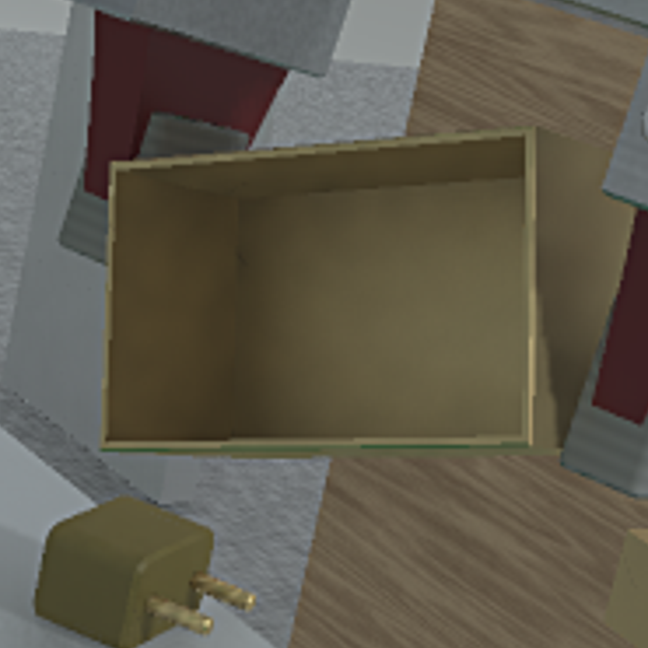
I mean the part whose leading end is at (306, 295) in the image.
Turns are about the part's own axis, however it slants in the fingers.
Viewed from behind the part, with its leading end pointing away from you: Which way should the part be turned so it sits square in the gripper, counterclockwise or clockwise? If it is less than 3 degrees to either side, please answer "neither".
Counterclockwise

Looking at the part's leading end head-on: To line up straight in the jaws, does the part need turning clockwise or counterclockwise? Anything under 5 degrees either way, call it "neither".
Clockwise
